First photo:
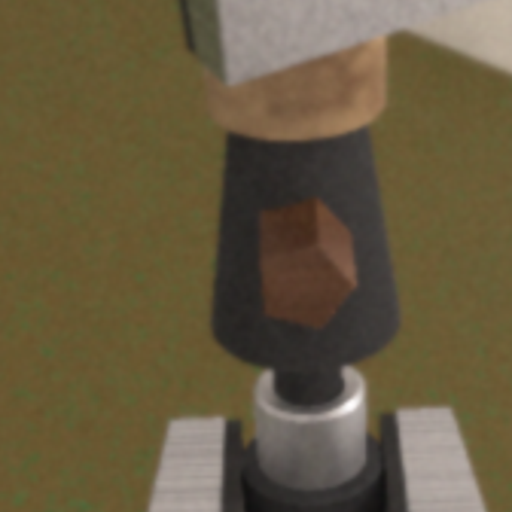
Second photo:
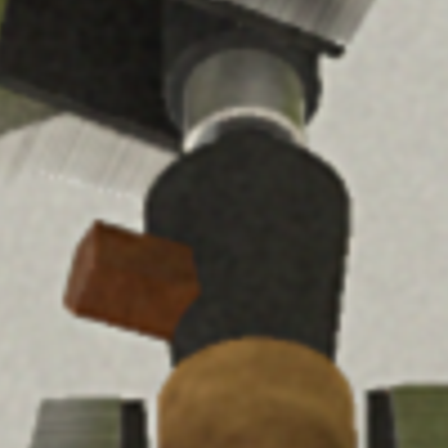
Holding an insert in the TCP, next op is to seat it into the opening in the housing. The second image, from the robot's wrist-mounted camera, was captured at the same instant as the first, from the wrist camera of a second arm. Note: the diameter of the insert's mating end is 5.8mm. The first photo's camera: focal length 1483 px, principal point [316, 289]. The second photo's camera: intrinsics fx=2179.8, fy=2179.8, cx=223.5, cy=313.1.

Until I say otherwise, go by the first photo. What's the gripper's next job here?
It's lined up and straight, so push it straight in.
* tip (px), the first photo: [308, 383]
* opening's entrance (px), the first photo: [308, 384]
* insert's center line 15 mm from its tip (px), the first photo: [301, 224]
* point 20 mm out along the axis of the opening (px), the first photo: [299, 167]
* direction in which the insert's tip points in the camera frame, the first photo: [0.03, 0.85, 0.52]
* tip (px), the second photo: [245, 159]
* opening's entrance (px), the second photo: [245, 158]
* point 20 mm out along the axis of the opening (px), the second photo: [253, 349]
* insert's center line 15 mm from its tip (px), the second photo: [250, 299]
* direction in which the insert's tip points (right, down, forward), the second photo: [-0.02, -0.70, 0.71]
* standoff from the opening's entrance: 0.02 cm
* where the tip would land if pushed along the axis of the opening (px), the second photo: [245, 157]
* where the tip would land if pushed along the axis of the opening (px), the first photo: [308, 385]
